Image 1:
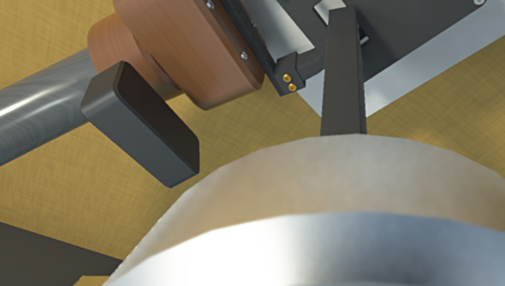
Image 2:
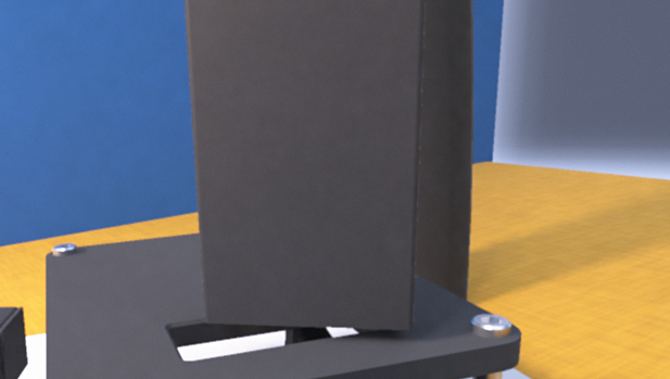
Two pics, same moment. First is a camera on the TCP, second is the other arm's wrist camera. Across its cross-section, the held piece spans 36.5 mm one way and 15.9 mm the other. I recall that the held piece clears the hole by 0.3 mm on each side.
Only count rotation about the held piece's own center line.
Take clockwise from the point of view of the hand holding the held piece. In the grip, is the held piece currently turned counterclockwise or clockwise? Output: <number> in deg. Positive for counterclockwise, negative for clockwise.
10

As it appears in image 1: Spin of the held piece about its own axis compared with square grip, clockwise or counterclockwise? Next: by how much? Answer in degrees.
10° counterclockwise

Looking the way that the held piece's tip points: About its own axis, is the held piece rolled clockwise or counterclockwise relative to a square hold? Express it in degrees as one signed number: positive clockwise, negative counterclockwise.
-10

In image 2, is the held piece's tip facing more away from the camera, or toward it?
away
